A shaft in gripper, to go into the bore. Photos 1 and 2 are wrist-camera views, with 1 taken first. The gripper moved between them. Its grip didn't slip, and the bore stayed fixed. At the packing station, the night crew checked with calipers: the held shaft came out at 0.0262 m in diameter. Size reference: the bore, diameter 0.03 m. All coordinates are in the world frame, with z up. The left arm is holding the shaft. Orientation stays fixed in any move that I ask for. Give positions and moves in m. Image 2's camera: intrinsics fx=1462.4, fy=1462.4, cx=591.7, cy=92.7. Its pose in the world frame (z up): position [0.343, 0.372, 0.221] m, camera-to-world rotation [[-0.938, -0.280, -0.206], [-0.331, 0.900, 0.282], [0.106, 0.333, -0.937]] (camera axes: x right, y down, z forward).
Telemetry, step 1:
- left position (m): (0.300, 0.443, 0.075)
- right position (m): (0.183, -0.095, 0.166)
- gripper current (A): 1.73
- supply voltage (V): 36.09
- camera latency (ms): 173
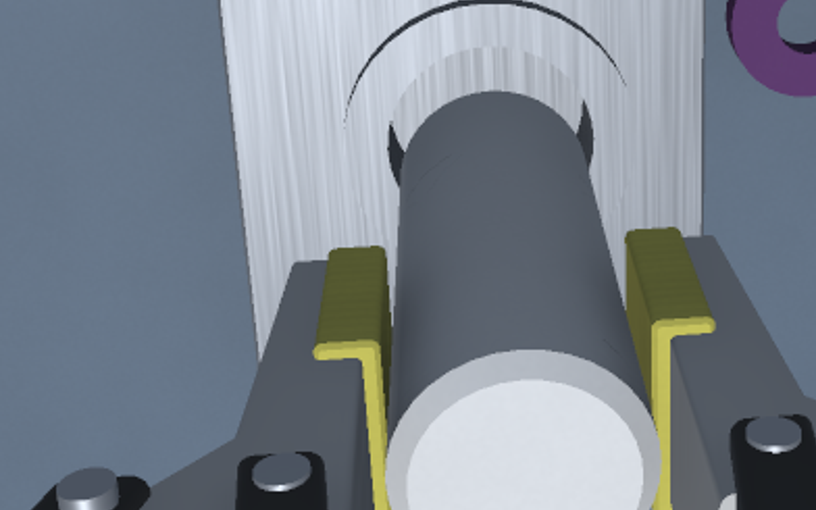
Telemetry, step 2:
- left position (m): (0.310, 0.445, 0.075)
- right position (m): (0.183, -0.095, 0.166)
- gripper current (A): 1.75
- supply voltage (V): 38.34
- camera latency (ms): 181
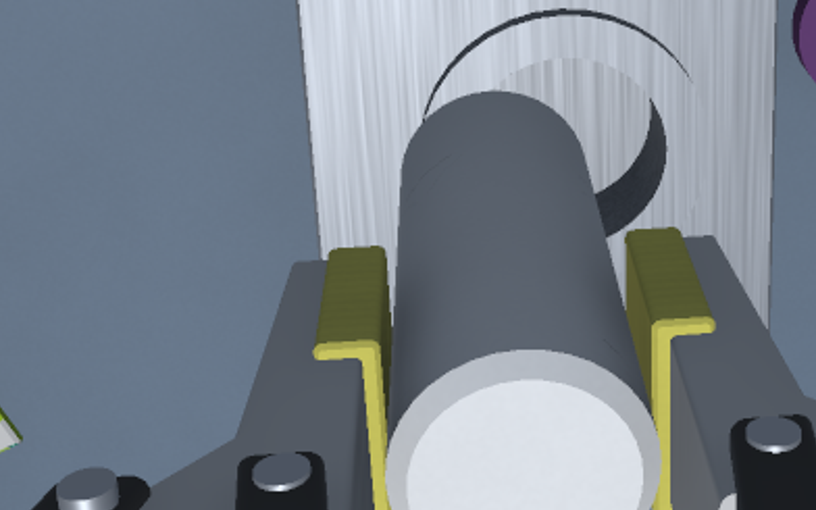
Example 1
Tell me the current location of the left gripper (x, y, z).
(0.310, 0.445, 0.075)

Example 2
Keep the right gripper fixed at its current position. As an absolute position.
(0.183, -0.095, 0.166)
